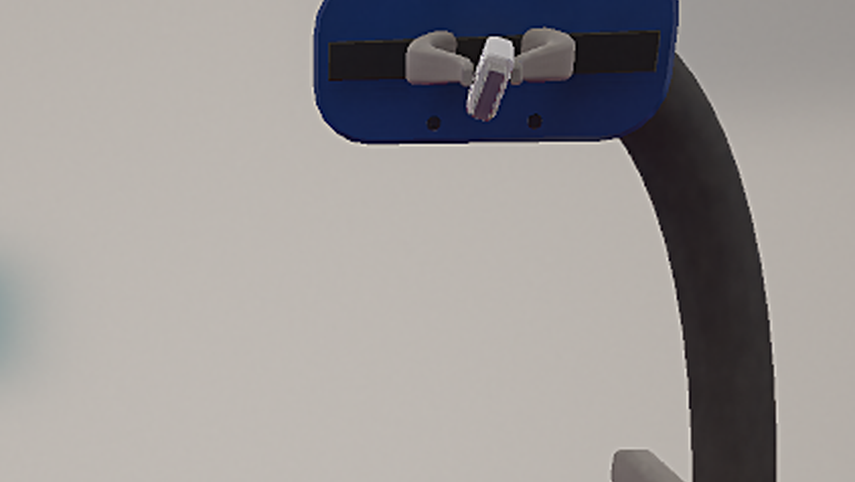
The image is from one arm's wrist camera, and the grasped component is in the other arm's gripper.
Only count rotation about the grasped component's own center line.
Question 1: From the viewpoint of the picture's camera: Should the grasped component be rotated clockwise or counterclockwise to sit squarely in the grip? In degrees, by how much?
Counterclockwise, 17.8°
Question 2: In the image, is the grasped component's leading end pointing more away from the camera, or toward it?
Toward
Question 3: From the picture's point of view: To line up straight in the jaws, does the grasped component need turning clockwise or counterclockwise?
Counterclockwise
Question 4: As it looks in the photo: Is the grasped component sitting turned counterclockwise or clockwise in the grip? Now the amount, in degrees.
Clockwise, 17.8°
